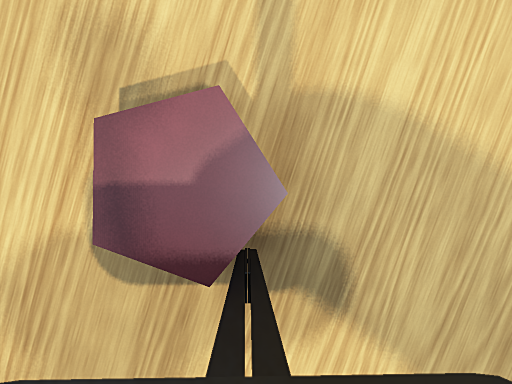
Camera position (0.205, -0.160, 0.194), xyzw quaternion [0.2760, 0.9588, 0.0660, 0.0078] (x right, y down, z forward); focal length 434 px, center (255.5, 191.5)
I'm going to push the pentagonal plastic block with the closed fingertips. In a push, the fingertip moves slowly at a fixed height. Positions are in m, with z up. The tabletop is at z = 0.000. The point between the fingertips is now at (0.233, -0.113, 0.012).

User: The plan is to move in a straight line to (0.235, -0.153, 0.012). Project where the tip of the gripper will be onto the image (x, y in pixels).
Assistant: (193, 186)

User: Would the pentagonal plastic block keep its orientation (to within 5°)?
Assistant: Yes
